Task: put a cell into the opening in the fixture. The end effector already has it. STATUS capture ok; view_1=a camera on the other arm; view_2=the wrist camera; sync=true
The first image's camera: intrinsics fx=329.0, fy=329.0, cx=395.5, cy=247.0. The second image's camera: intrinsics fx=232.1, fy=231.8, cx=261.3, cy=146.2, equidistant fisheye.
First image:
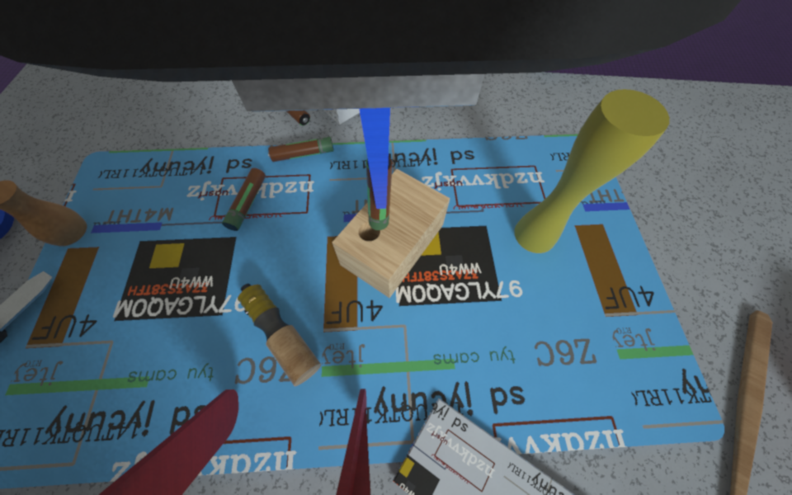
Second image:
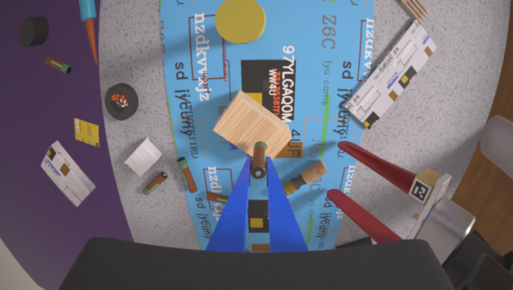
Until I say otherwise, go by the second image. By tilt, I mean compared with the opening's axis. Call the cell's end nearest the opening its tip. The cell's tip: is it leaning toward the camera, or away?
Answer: away
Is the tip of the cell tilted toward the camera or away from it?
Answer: away
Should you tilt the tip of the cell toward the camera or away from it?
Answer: toward
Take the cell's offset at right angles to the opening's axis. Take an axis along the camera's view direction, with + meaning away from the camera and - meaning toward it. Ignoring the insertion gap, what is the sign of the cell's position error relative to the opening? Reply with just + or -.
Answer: -
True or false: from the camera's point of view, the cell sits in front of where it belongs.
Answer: True
